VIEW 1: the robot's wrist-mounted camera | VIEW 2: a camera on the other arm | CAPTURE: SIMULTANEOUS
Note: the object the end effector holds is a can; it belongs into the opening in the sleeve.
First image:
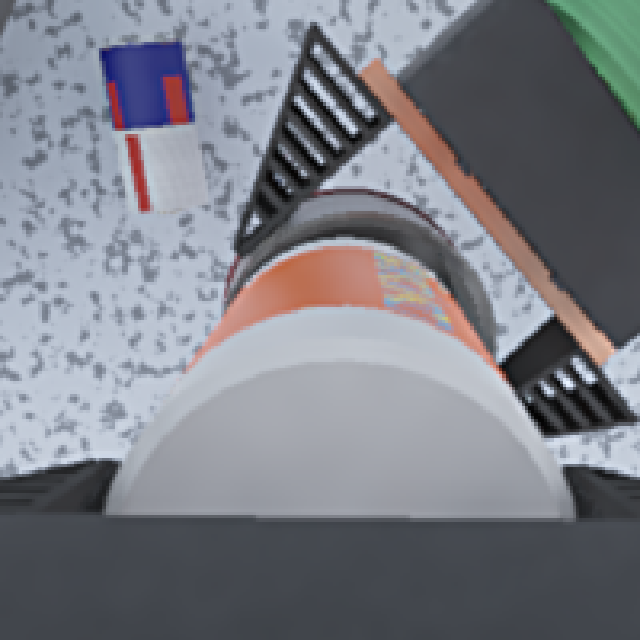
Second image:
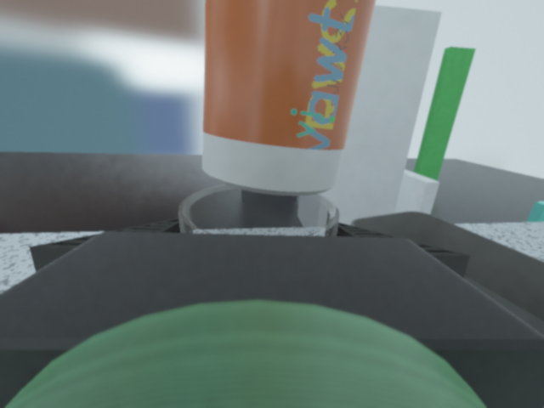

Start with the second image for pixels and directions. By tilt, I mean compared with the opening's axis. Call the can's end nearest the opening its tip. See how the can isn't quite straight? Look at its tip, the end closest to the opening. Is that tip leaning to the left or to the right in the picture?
Left
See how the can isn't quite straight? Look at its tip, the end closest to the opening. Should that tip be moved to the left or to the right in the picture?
Right
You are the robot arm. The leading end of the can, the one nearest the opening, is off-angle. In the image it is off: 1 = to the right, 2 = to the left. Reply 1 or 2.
2
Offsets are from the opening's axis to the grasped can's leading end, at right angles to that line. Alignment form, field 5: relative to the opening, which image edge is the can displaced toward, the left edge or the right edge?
Right edge
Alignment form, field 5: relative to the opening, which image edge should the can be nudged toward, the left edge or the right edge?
Left edge
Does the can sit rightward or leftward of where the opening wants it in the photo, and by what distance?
Rightward, 3.6 mm
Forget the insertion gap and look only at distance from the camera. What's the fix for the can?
Move it toward the camera.
